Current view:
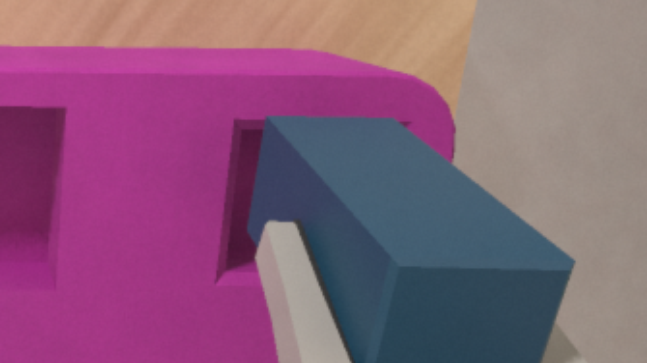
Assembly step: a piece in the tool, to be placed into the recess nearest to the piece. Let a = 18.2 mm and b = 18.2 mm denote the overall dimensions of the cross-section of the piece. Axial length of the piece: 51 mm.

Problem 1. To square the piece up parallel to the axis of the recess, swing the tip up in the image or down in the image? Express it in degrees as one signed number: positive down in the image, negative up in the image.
8
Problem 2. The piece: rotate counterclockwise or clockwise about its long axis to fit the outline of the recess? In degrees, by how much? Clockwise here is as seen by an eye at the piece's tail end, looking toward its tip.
0°
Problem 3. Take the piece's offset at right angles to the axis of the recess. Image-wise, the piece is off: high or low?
High
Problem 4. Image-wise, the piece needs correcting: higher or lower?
Lower
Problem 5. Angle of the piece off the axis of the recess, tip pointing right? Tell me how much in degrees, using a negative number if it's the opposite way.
1
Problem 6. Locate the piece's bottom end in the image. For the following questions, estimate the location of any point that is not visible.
(316, 174)
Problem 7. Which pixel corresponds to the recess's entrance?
(310, 206)
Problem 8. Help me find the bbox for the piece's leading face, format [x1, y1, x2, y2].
[251, 119, 384, 226]
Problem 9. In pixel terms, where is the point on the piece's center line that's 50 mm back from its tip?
(458, 334)
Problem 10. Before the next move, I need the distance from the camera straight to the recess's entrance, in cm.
17.2 cm
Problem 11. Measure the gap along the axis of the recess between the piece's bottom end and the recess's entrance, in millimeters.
8 mm
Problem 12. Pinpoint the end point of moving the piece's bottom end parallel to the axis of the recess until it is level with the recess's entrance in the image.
(299, 163)
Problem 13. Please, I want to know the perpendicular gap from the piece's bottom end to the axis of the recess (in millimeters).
7 mm
